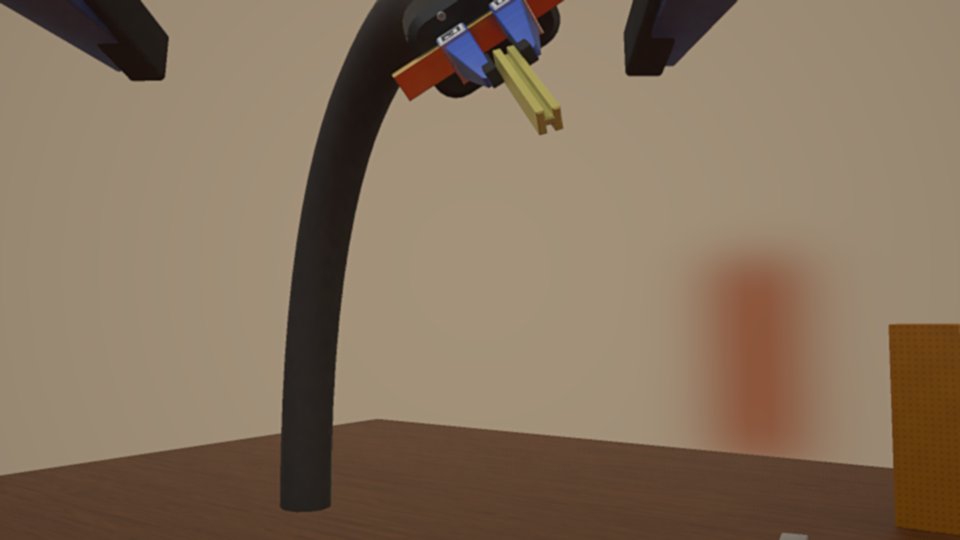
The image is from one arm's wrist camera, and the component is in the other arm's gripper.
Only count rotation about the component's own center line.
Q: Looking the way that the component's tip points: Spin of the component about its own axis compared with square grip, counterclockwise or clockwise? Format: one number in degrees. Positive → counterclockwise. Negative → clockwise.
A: 19
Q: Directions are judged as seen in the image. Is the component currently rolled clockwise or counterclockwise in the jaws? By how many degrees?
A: Clockwise, 19°
